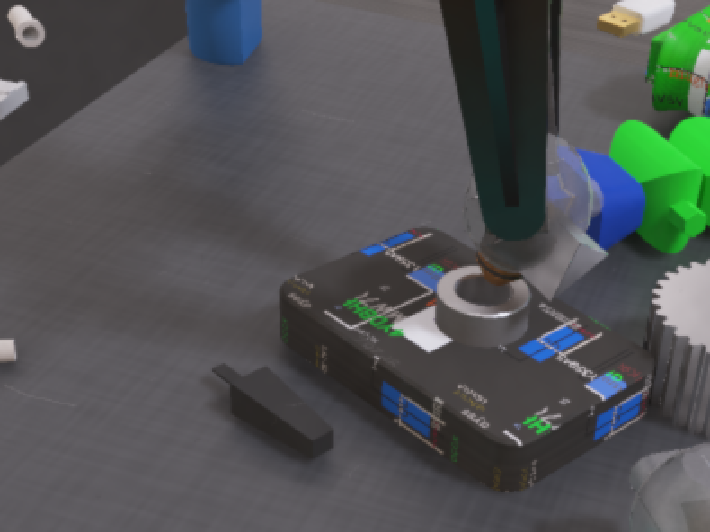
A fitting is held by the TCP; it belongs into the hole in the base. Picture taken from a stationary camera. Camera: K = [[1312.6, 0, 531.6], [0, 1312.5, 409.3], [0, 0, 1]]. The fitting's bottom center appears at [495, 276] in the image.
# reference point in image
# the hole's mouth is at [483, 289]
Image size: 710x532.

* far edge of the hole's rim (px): [485, 275]
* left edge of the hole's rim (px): [456, 286]
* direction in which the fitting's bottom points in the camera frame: [-0.35, 0.66, 0.67]
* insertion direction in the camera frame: [-0.10, 0.79, 0.60]
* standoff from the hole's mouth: 0.10 cm
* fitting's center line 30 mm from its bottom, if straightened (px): [505, 161]
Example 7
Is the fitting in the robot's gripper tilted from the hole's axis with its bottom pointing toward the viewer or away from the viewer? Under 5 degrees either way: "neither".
away
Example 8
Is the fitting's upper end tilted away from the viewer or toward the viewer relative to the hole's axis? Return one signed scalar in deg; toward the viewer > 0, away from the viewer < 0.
8
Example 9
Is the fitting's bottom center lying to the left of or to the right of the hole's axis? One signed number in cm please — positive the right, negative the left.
0.23
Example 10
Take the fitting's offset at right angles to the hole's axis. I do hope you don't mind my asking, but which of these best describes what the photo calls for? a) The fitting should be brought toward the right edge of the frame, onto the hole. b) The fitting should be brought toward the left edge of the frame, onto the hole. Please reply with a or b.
b
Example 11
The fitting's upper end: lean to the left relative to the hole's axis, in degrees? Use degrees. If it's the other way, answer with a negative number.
-15
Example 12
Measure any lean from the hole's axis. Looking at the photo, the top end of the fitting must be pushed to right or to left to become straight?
left
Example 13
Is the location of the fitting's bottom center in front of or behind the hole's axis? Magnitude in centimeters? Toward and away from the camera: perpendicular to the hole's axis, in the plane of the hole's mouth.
behind, 0.45 cm
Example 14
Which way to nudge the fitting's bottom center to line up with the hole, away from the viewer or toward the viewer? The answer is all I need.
toward
